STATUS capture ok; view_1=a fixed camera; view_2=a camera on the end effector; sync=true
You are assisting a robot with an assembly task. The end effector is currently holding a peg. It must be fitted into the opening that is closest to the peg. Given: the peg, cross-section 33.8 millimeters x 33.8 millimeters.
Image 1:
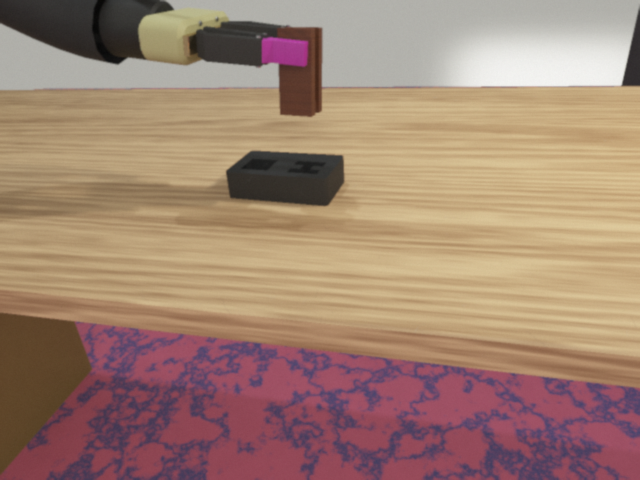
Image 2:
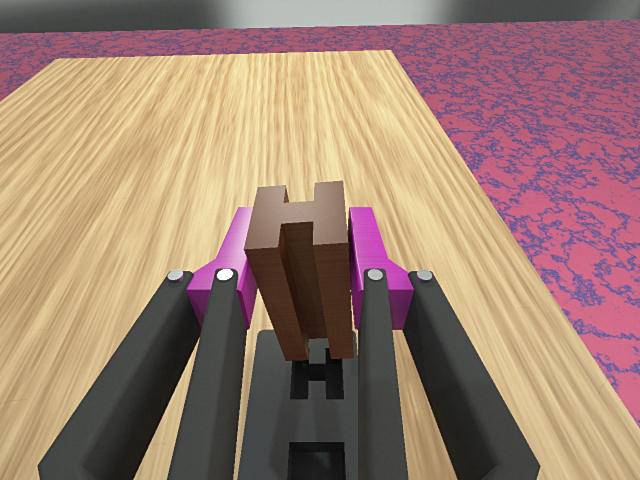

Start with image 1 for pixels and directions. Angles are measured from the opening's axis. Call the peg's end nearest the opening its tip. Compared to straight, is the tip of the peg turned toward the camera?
Yes
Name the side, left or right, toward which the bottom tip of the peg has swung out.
left
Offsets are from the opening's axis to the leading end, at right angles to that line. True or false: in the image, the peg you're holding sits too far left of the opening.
True
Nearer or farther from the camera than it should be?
nearer
